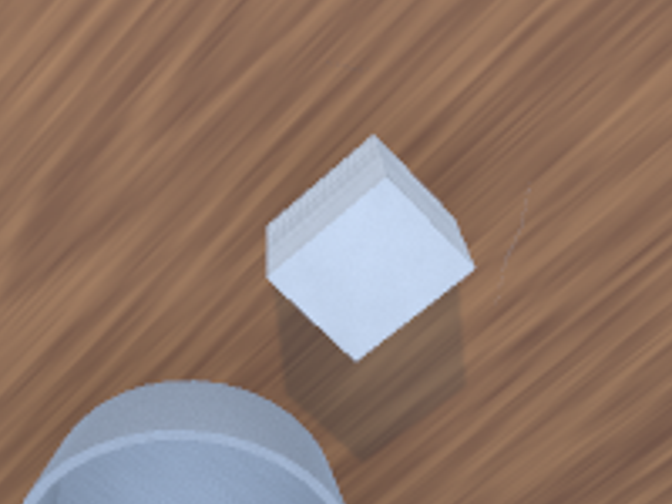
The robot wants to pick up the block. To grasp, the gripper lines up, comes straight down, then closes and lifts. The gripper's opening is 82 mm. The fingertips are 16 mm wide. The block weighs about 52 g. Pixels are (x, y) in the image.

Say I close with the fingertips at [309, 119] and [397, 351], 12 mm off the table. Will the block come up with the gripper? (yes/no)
yes
